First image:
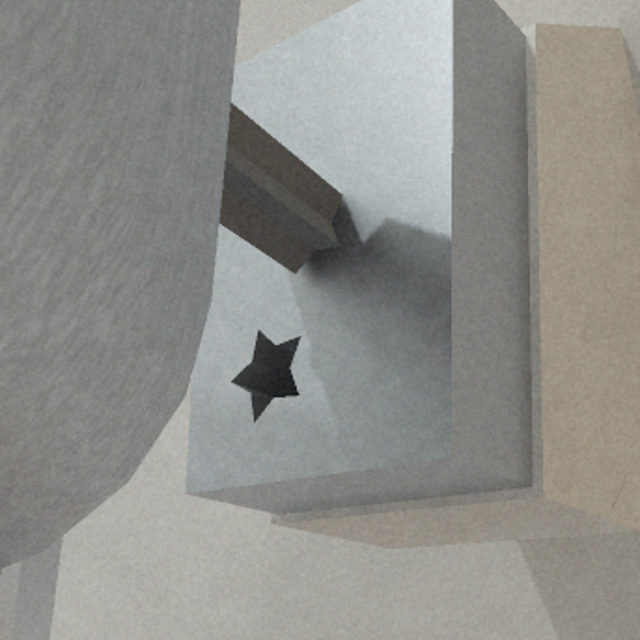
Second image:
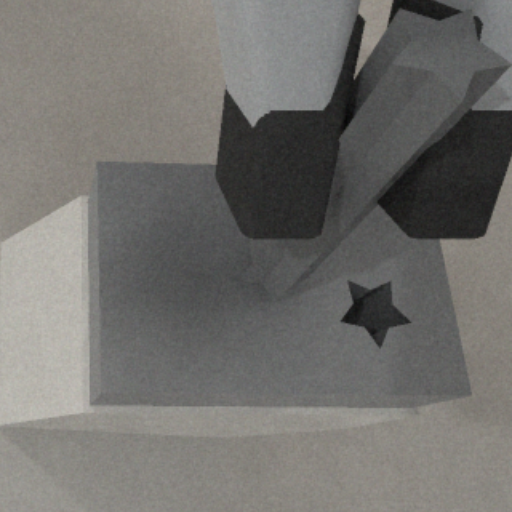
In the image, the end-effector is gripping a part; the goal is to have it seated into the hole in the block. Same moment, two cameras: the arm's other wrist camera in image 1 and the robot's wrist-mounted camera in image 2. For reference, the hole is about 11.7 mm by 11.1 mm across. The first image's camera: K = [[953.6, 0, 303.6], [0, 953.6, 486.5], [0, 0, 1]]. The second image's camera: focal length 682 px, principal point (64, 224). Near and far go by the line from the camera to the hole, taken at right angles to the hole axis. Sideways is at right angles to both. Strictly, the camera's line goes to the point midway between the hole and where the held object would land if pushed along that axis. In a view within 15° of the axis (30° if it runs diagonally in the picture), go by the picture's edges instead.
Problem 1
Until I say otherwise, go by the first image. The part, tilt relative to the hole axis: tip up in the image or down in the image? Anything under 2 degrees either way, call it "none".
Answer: Down
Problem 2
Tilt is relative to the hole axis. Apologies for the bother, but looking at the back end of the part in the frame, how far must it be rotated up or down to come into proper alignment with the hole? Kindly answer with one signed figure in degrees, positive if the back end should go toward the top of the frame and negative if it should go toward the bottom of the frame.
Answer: -5°
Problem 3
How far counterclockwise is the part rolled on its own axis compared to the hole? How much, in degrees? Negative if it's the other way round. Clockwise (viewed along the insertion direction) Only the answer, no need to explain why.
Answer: 0
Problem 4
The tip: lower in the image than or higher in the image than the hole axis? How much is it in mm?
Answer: 17 mm higher
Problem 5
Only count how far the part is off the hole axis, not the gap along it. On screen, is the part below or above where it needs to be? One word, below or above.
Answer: above
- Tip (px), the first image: (310, 230)
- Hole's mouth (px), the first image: (268, 373)
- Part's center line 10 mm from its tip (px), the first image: (255, 189)
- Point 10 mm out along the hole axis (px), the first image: (207, 349)
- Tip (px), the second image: (271, 269)
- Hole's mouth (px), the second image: (374, 310)
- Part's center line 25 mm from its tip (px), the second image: (326, 200)
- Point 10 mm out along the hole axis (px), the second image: (407, 293)
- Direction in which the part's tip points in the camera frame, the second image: [0.00, 0.41, 0.91]
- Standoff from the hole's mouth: 1 mm
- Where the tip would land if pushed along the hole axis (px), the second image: (270, 270)
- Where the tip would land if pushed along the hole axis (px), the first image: (313, 232)
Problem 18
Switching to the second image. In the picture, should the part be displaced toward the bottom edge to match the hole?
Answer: Yes
